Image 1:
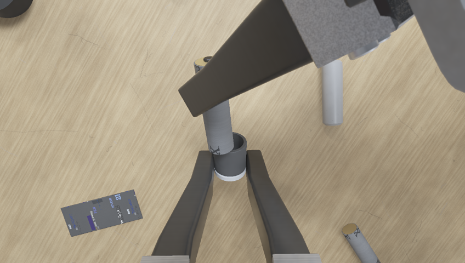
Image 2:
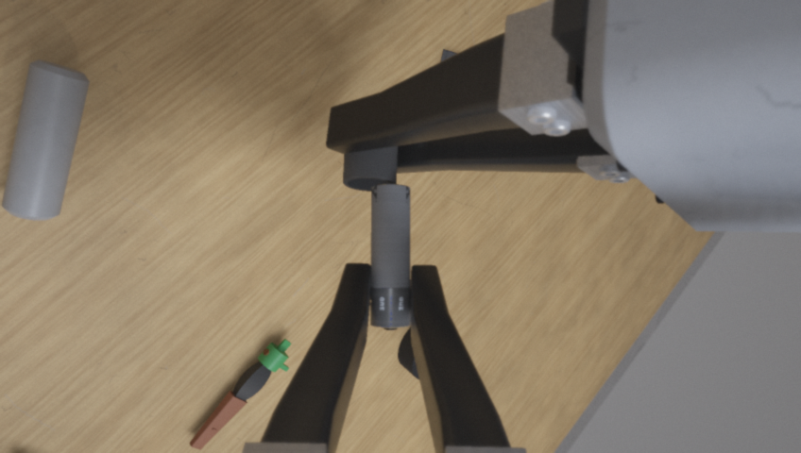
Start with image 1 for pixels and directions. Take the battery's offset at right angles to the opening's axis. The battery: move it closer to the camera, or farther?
Farther

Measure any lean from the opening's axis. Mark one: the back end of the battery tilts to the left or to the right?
left

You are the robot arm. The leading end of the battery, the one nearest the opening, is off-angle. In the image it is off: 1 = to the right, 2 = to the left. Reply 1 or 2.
1

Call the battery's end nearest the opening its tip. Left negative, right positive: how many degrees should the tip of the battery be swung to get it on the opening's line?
-5°

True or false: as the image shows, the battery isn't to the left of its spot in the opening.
False

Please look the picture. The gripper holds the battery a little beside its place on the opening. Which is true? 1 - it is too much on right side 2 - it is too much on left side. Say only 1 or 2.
2

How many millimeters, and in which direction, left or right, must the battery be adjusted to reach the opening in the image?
5 mm, right

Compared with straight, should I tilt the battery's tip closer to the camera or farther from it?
Farther from the camera.
